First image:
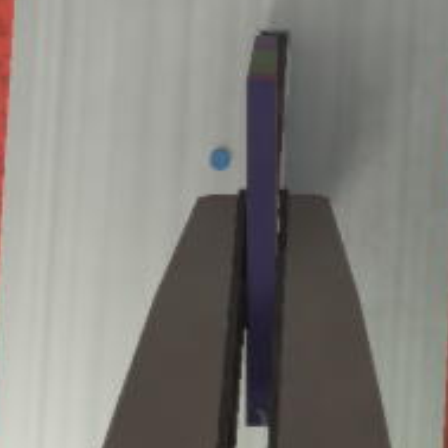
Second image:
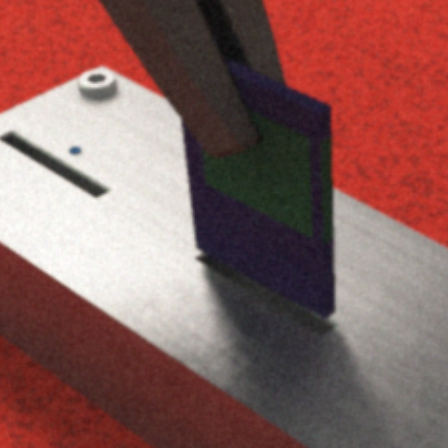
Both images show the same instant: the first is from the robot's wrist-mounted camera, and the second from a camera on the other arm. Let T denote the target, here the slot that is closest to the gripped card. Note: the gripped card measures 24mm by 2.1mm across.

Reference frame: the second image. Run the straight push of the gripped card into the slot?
No. Swing the gripped card's back end 2° away from the viewer, pivoting on its leading end. Roll it 3° clockwise, as seen from its back end. Then guide it straight in.
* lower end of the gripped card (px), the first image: (266, 164)
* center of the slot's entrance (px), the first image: (267, 161)
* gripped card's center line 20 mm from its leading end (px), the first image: (263, 214)
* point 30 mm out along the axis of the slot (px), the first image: (246, 247)
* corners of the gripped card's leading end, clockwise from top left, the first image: (255, 35), (277, 35), (277, 294), (254, 294)
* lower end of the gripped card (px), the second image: (263, 280)
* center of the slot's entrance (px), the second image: (263, 290)
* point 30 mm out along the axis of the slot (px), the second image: (254, 96)
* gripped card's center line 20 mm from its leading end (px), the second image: (255, 157)
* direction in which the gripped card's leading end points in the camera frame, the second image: [0.03, 0.68, 0.73]
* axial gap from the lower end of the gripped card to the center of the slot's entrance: 1.8 mm
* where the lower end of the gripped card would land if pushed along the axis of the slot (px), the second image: (264, 290)
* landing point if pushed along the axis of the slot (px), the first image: (267, 160)
